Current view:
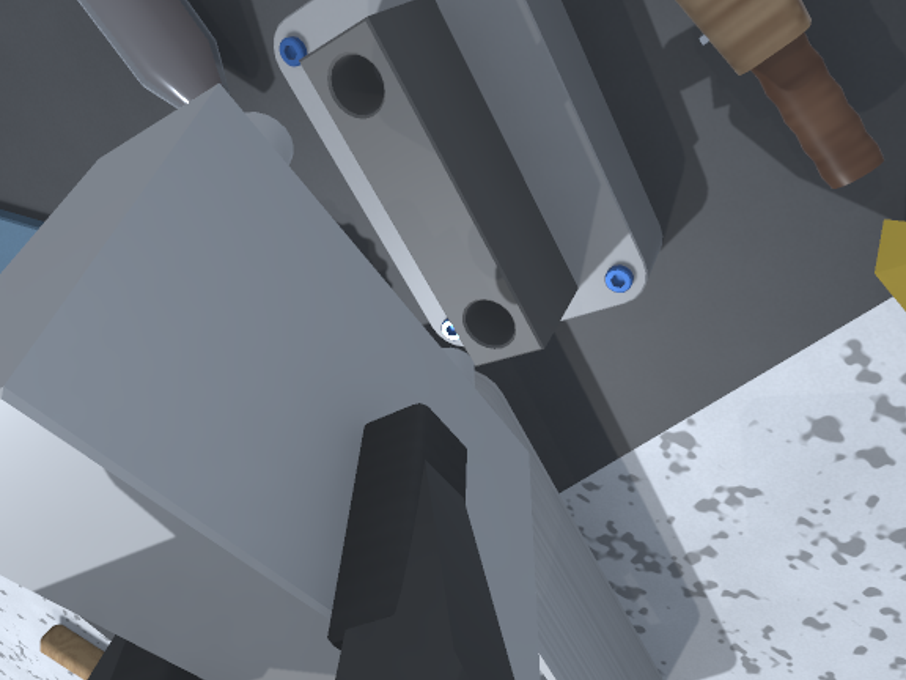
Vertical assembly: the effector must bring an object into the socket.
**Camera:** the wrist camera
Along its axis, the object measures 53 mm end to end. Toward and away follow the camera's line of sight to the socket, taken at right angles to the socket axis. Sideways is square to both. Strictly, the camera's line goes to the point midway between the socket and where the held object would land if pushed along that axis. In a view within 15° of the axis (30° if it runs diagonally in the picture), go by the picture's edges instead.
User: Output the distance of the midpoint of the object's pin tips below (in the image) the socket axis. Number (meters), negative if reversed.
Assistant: -0.0001

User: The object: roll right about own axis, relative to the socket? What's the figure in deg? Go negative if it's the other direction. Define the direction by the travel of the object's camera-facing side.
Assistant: 1

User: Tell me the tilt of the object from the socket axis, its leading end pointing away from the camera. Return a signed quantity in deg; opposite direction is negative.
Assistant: 10

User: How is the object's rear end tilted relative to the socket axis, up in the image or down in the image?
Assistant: down

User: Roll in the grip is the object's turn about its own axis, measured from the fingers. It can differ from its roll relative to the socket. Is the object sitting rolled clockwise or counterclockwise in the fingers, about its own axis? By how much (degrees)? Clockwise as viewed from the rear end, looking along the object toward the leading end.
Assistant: 0°

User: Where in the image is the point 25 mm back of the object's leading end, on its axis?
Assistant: (336, 401)

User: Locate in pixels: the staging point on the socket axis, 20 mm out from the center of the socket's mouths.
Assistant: (363, 269)

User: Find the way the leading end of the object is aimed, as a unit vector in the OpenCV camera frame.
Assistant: [-0.01, -0.65, 0.76]

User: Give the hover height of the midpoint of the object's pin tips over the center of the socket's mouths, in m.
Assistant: 0.0190

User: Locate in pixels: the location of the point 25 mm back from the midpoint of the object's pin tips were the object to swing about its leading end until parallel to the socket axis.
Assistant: (252, 368)

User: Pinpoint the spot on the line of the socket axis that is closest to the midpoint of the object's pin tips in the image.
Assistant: (366, 266)
